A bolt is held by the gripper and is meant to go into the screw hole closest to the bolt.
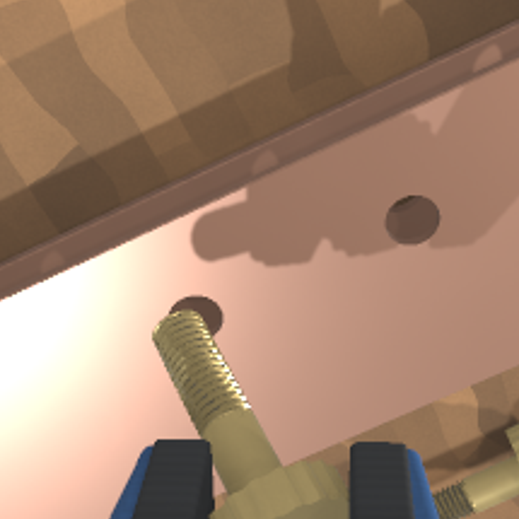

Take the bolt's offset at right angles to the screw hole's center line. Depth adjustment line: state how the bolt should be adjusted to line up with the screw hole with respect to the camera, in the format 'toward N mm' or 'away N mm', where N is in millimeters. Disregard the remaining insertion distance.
away 9.1 mm
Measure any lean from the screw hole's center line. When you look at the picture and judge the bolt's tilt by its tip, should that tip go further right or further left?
The tip should go further right.
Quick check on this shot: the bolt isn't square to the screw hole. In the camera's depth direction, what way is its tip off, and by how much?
Toward the camera, 16°
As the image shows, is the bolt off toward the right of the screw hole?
No
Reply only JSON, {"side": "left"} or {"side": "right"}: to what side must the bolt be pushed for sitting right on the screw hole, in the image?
{"side": "right"}
